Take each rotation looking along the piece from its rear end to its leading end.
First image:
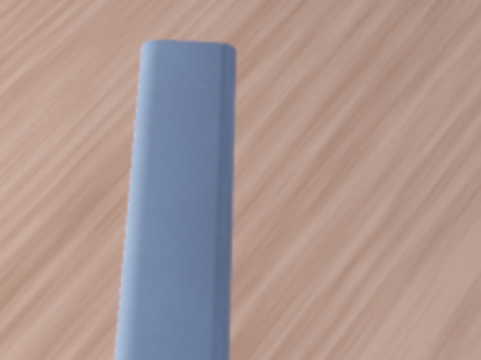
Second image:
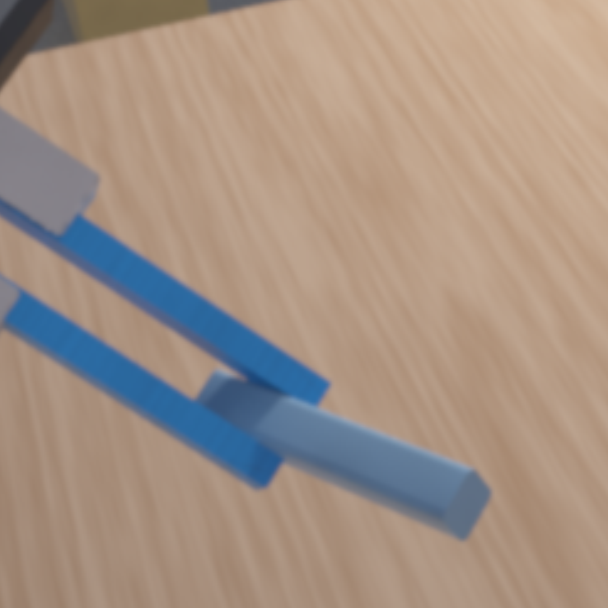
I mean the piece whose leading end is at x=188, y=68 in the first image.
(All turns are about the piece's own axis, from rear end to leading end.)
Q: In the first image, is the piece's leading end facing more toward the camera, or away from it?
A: Away
